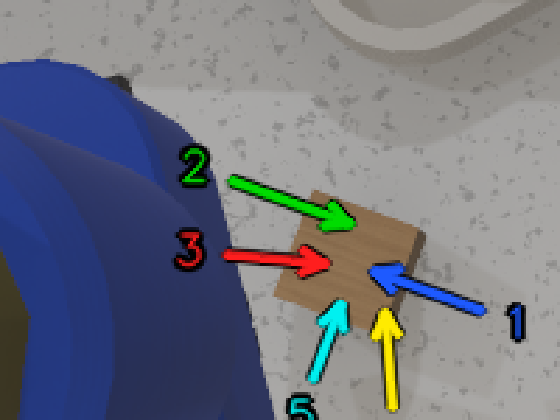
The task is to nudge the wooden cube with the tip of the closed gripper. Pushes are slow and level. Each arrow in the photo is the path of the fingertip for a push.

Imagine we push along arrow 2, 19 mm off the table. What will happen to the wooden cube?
It slides, and turns clockwise by about 25° (seen from above).
